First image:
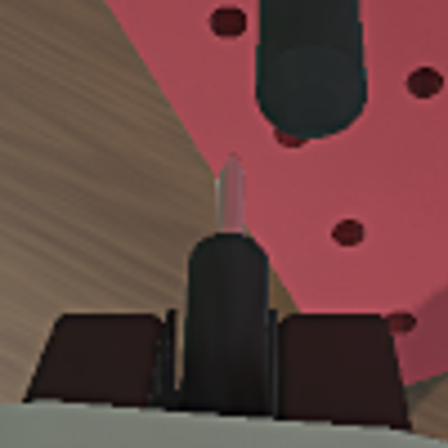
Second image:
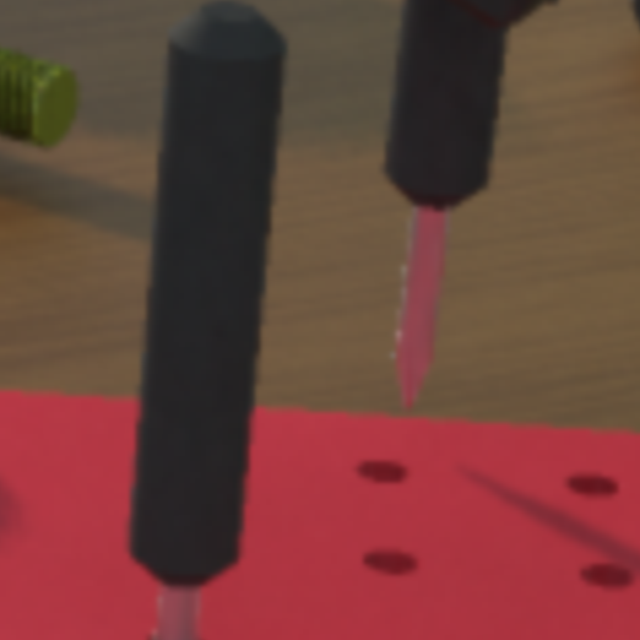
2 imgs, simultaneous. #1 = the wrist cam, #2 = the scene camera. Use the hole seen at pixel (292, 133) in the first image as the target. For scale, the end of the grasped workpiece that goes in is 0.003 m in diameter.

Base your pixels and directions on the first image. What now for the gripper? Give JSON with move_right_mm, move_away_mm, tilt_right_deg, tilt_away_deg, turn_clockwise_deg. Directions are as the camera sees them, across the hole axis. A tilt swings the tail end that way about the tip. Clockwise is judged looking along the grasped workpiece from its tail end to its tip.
{"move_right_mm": 6.5, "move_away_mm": -1.1, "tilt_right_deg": 0, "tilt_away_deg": 1, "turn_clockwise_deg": 0}
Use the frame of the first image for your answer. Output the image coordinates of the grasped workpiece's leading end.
(233, 153)
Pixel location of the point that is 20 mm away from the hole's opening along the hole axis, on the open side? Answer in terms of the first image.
(293, 248)
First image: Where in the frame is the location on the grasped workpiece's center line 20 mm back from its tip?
(228, 268)
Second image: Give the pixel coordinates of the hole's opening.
(382, 471)
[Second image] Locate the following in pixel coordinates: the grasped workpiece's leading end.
(407, 408)
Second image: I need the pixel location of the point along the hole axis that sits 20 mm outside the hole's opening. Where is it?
(407, 226)
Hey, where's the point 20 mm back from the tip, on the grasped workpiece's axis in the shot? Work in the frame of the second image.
(437, 166)
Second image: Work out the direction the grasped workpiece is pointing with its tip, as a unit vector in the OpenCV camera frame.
[-0.09, 0.89, 0.45]
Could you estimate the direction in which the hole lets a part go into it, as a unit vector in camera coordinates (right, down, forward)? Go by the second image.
[-0.08, 0.90, 0.44]
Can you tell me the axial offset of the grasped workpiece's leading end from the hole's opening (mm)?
2.5 mm
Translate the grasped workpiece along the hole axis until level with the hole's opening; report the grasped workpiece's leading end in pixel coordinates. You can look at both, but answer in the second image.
(404, 438)
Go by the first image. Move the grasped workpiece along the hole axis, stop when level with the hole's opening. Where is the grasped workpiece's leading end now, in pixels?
(233, 140)
